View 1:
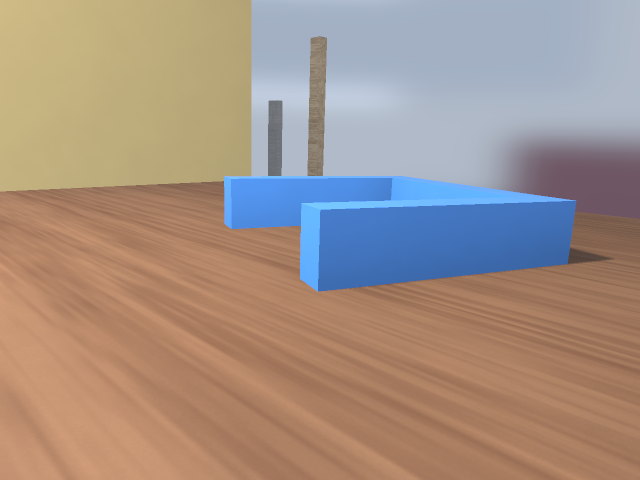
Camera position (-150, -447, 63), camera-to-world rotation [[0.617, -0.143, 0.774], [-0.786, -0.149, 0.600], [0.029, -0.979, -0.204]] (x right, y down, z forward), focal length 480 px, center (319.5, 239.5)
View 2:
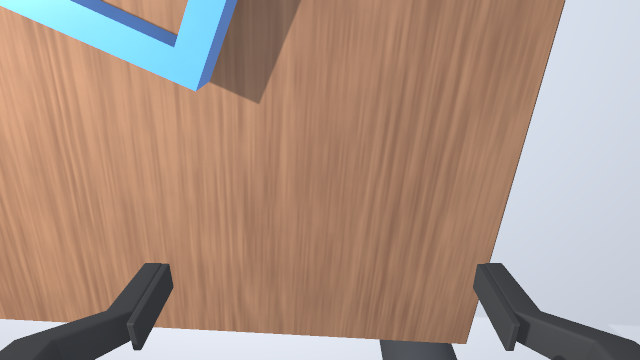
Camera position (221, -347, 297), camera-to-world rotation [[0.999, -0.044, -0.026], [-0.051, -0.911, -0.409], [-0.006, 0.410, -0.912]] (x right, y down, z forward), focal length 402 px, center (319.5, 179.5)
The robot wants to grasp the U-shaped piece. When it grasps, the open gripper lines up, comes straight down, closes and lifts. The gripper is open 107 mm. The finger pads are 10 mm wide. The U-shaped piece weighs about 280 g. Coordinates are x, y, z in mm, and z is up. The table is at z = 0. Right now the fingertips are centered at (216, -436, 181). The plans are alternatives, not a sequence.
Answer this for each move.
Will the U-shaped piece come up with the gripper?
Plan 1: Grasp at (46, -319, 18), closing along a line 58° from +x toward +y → Yes.
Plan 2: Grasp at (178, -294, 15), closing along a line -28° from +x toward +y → Yes.
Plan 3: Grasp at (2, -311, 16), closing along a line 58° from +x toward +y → No.
